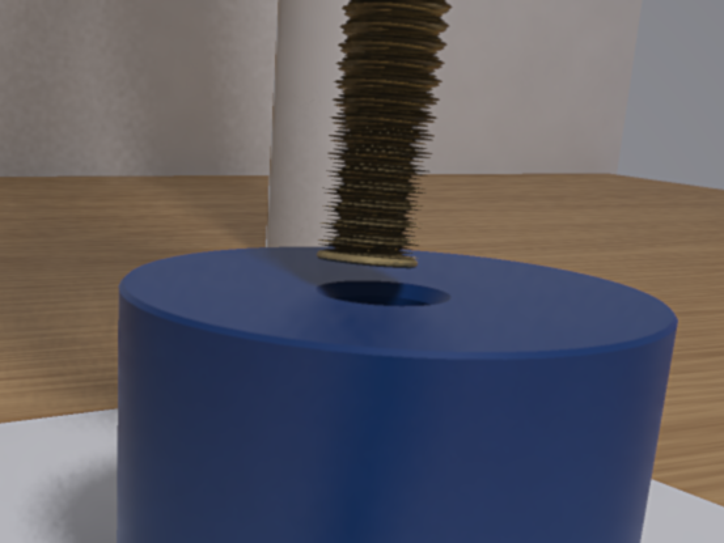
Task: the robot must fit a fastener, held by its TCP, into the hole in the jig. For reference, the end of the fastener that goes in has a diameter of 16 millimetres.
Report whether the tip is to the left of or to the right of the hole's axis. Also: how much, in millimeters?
Left, 2.8 mm
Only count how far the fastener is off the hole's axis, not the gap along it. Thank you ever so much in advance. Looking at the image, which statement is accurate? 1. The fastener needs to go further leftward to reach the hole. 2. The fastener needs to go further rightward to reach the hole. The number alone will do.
2
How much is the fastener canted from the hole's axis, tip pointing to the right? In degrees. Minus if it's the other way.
-2
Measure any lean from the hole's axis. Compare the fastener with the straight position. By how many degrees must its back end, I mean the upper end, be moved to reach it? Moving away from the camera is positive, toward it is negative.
-6°
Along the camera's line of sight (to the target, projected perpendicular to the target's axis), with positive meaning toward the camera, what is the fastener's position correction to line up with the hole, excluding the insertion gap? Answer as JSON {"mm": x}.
{"mm": 3.9}
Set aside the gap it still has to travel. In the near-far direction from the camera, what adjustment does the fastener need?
Move it nearer the camera.
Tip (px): [366, 263]
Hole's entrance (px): [382, 292]
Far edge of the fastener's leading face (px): [366, 260]
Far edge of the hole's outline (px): [383, 283]
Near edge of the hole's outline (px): [382, 303]
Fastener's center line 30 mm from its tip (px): [390, 55]
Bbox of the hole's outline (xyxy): [328, 282, 437, 303]
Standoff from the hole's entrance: 3.6 mm
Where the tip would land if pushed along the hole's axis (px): [364, 287]
